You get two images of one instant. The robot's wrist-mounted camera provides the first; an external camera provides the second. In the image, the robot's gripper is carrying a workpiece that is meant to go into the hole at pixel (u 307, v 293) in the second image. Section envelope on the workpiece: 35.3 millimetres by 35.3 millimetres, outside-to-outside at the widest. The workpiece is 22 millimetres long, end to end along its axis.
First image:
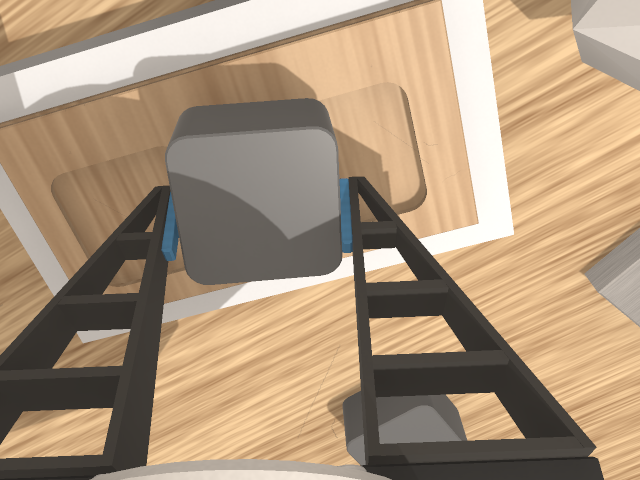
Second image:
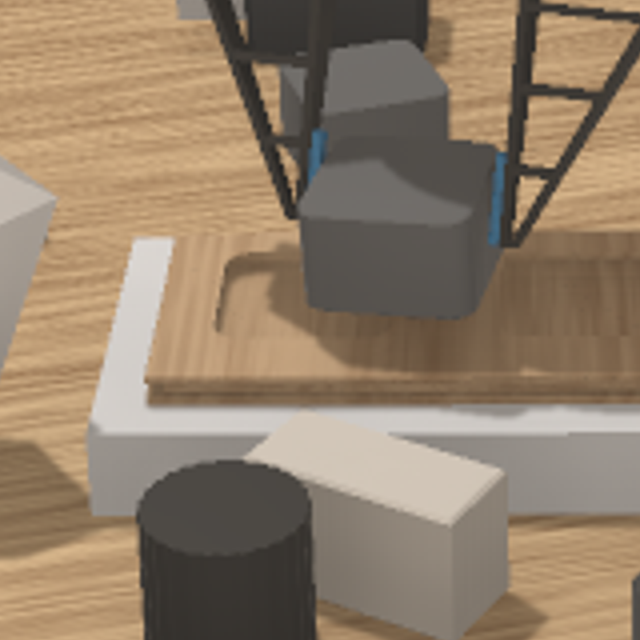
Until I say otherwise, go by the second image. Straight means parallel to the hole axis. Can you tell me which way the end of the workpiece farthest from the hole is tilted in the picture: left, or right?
Left
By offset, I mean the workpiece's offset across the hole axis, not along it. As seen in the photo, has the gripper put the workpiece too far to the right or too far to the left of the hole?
It has put it too far to the right.
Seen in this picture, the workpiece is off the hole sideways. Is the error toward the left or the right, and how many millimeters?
Toward the right, 20.6 mm
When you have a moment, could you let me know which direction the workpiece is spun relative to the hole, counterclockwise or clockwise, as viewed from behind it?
Clockwise
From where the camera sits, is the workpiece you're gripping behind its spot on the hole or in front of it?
In front
